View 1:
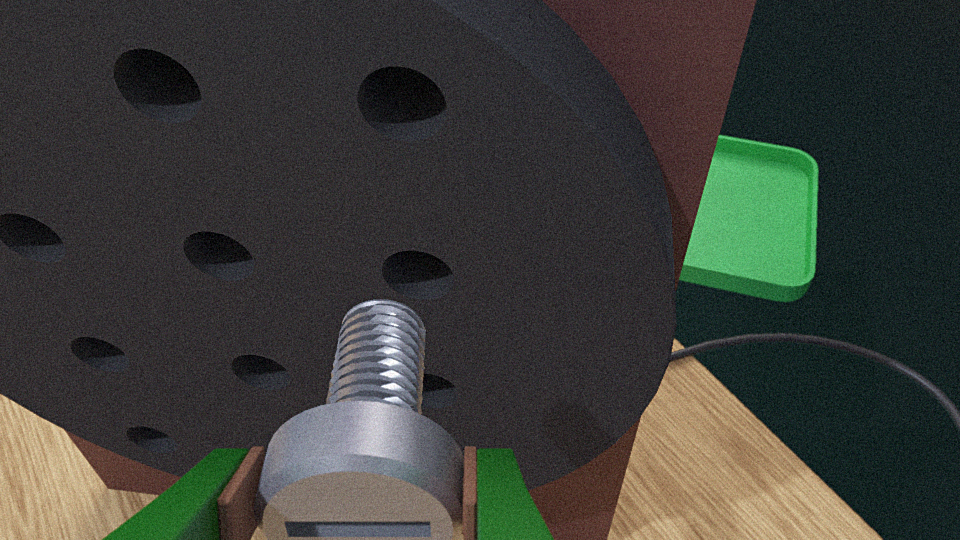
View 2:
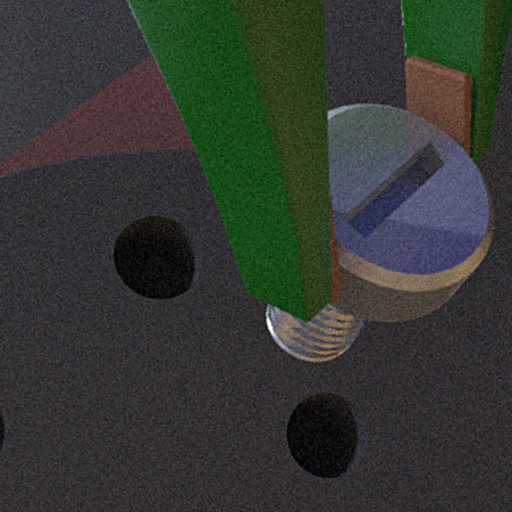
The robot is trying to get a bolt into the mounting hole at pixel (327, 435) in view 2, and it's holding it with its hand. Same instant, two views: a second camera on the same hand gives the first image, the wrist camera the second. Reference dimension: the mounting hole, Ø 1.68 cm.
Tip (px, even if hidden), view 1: (383, 328)
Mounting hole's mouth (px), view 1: (417, 275)
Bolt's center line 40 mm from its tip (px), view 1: (359, 519)
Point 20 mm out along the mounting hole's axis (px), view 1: (400, 346)
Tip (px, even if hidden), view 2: (309, 322)
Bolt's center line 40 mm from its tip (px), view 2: (394, 193)
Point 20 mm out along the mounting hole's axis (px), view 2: (364, 417)
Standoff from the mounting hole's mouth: 0.030 m
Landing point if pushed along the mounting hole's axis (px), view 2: (260, 361)
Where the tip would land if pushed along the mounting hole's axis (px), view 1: (414, 215)
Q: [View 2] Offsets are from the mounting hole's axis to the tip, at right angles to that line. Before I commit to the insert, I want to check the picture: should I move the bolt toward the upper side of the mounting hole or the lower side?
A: Move it toward the lower side in the picture.
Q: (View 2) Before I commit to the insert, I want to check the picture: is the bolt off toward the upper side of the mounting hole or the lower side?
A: It's off toward the upper side in the picture.
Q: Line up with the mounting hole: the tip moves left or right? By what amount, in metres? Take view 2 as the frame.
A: Right, 0.014 m
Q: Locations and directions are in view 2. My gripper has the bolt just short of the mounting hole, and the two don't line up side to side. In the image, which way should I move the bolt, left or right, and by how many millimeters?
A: Right, 14 mm
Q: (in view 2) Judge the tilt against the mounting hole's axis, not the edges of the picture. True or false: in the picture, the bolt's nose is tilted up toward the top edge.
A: False
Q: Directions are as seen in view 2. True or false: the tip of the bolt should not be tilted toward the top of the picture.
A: False
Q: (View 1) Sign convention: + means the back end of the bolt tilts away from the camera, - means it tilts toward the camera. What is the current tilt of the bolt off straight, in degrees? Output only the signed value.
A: -10
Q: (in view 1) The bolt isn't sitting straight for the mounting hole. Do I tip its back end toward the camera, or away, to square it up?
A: Away
